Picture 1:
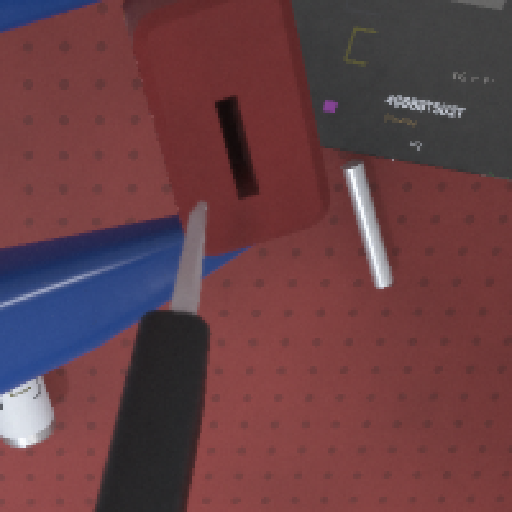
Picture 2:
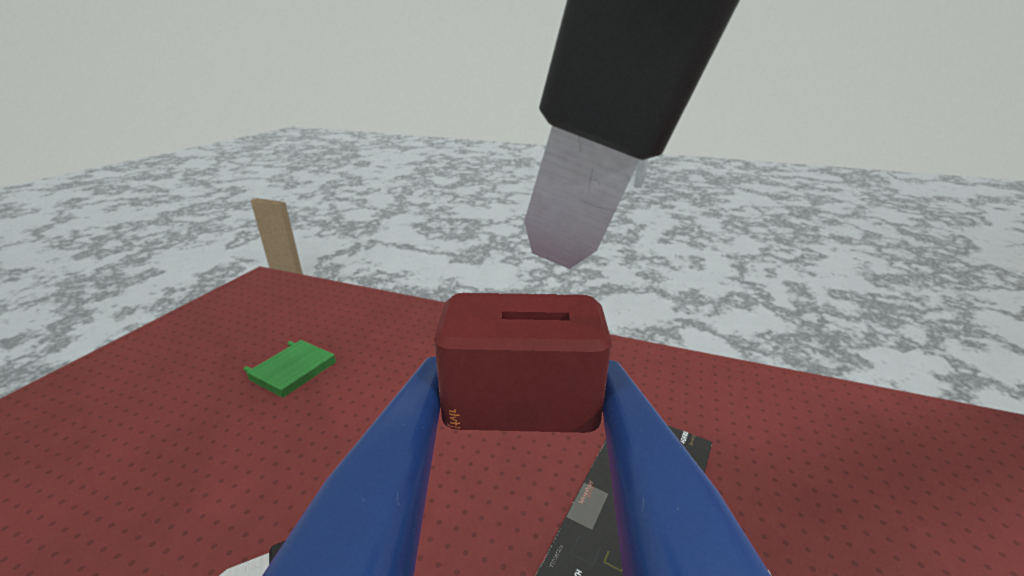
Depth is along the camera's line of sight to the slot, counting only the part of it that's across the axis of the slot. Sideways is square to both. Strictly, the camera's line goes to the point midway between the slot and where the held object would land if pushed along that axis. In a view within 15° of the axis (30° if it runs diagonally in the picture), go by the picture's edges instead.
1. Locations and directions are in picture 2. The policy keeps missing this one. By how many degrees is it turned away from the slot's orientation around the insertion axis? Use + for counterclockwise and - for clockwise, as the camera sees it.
-17°
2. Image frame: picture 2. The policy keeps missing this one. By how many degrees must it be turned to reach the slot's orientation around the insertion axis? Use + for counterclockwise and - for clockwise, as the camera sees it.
17°
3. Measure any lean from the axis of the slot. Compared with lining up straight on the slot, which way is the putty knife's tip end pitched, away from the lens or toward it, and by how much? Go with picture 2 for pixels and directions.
Away from the lens, 17°
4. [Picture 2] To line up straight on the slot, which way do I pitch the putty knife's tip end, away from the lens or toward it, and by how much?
Toward the lens, 17°
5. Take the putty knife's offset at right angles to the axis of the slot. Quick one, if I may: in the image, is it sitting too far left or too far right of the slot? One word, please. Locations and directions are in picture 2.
right
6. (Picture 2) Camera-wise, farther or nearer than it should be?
Nearer
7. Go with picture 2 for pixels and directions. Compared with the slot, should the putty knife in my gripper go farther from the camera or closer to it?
It should go farther from the camera.
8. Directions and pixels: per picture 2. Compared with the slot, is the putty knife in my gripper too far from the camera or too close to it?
It's too close to the camera.
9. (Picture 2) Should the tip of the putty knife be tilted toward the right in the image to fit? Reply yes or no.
yes
